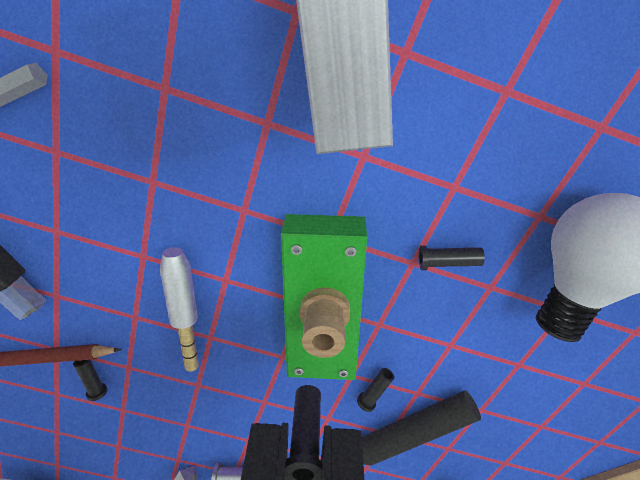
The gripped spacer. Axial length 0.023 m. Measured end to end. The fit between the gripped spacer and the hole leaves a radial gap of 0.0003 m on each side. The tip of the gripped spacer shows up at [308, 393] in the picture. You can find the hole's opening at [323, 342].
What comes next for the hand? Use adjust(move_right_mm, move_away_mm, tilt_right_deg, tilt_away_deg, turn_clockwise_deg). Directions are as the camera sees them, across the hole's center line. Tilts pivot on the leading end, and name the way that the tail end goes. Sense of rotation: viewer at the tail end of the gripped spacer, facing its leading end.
adjust(3.6, 6.6, -1, 1, 0)
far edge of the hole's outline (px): [322, 350]
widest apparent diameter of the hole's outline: 23 px
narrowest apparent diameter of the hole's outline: 16 px
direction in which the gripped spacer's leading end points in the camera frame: [0.03, -0.49, 0.87]
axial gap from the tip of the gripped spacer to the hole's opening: 27.1 mm
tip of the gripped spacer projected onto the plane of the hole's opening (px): [313, 327]
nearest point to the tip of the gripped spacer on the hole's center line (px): [319, 410]
